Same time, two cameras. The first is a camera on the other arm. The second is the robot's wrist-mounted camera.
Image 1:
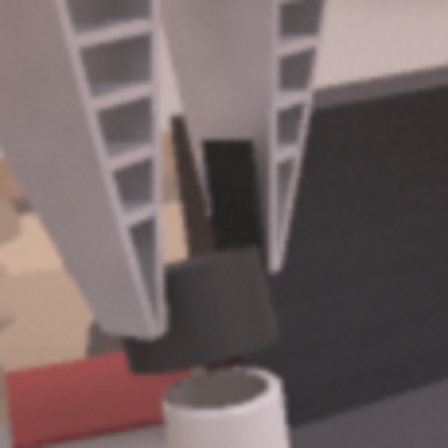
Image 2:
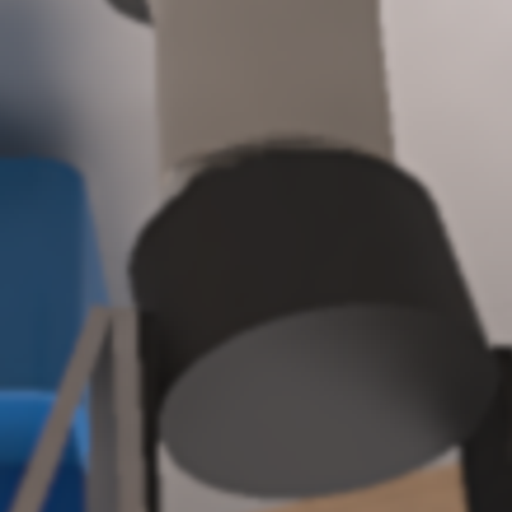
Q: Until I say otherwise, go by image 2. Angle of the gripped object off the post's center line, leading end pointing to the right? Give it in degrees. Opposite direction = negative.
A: -9
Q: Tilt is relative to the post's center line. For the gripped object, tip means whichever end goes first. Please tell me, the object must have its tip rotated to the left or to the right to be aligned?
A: To the right.
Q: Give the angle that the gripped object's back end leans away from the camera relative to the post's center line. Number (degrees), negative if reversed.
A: -10
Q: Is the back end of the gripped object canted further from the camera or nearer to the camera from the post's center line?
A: nearer
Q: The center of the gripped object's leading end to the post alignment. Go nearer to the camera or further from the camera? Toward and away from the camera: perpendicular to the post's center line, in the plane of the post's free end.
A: further
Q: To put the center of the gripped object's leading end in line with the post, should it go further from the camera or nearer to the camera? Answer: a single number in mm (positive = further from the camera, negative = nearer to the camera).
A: +1.9
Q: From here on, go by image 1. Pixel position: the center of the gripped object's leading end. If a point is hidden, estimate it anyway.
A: [204, 355]
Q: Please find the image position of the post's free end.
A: [220, 389]
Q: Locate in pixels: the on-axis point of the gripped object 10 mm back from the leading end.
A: [188, 292]
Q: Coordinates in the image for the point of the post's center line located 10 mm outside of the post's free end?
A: [212, 329]
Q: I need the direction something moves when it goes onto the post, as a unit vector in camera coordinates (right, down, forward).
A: [0.11, 0.97, 0.20]
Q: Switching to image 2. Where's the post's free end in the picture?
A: [277, 198]
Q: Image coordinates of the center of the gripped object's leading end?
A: [282, 251]
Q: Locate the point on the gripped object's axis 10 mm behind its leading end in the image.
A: [312, 358]
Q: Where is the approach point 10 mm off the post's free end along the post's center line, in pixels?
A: [284, 313]
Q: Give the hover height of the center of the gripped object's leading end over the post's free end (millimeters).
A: 5.7
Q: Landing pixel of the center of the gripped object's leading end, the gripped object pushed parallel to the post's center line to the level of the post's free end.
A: [277, 186]
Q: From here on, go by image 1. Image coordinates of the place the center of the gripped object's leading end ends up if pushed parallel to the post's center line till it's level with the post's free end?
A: [209, 389]
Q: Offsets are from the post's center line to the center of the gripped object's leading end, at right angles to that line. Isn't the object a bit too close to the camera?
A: No
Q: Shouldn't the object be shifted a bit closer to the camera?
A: Yes
